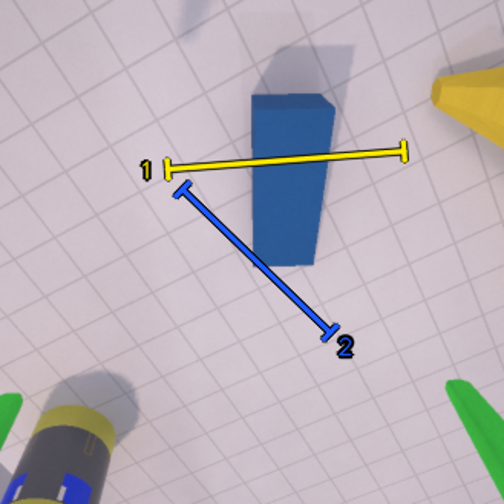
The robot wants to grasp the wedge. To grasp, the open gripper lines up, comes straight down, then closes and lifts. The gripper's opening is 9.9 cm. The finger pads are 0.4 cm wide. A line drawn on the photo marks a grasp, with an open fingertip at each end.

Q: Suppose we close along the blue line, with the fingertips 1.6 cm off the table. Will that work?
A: No.
